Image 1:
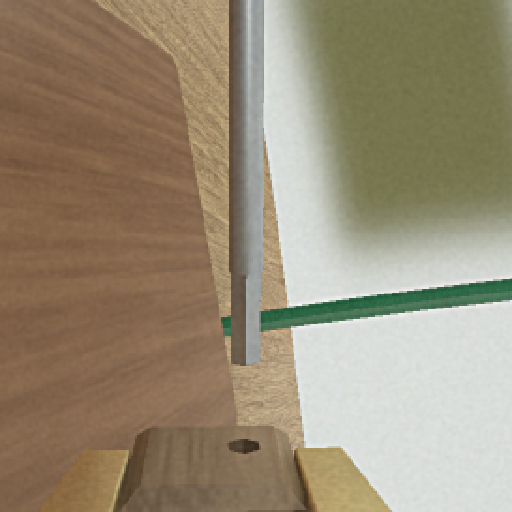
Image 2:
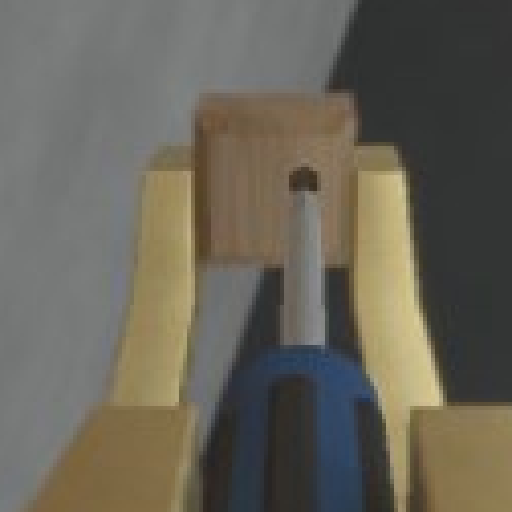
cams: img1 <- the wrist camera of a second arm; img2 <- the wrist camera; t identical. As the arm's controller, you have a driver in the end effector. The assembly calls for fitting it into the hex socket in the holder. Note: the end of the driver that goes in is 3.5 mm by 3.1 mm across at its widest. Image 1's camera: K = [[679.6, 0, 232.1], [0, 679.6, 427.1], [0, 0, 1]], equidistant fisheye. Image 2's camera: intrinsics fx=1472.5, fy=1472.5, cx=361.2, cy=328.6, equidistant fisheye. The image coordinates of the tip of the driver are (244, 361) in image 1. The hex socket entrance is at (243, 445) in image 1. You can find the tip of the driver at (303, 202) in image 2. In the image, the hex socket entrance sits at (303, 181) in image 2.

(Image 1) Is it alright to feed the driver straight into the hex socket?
Yes. It's lined up and straight, so push it straight in.
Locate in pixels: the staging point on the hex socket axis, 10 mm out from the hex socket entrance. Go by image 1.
(244, 363)
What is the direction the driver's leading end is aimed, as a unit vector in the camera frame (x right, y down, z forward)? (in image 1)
[0.00, 0.91, 0.41]
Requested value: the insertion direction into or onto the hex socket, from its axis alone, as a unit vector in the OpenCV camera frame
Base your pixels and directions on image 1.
[0.00, 0.91, 0.41]
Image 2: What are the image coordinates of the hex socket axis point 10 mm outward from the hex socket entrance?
(303, 202)
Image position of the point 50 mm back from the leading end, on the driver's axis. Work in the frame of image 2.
(303, 357)
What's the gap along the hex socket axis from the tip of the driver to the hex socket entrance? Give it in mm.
10.2 mm
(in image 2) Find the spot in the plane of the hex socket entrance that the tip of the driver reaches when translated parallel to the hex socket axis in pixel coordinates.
(303, 181)
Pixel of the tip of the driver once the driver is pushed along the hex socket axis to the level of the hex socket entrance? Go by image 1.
(243, 445)
